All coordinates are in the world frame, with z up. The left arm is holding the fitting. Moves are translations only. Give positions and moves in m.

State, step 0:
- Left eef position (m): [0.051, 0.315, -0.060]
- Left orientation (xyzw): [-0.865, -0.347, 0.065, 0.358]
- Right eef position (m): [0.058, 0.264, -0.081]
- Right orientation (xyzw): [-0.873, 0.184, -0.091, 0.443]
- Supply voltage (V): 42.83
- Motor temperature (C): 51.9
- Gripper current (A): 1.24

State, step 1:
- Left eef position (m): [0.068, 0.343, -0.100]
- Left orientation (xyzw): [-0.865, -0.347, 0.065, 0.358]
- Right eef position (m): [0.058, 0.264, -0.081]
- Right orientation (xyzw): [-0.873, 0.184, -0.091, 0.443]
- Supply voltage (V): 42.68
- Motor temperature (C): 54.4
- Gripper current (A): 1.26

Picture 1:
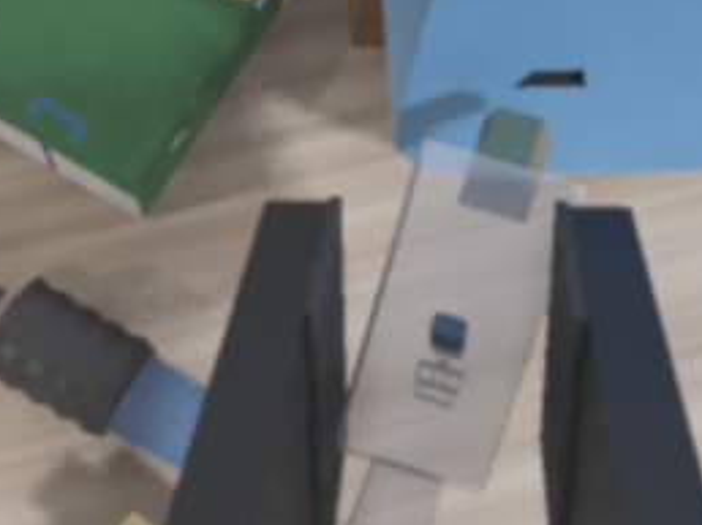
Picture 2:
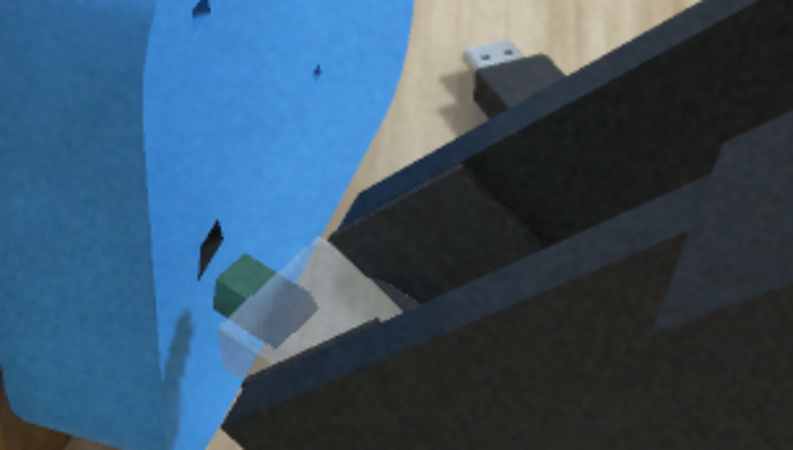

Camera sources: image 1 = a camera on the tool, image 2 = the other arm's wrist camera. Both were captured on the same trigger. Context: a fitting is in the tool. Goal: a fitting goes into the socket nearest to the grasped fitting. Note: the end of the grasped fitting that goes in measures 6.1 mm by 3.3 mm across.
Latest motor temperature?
54.4 C

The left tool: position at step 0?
[0.051, 0.315, -0.060]
